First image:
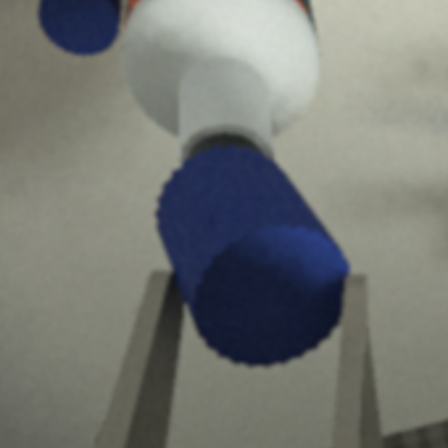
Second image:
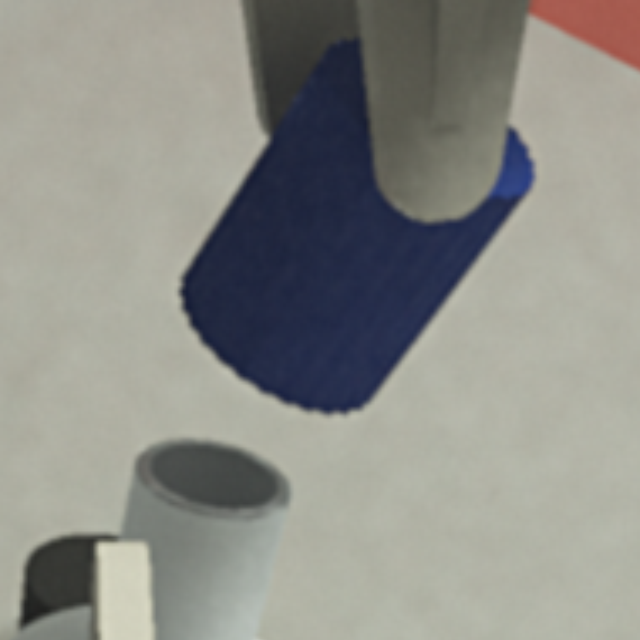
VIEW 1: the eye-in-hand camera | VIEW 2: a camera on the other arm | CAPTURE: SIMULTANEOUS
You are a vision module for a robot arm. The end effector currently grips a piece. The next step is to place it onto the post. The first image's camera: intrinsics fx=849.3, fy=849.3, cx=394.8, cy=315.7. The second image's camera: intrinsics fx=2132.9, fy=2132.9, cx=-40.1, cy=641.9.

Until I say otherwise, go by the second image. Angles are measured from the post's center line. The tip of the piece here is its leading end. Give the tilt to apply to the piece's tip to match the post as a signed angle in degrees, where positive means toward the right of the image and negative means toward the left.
+19°
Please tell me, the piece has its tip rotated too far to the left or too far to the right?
Too far to the left.
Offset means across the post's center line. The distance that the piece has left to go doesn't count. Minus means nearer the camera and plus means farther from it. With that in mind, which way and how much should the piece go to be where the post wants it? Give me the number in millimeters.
-1 mm
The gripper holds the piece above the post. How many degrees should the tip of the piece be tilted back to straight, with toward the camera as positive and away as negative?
+7°
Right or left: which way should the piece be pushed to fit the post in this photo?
It should be pushed to the left.
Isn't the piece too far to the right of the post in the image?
Yes
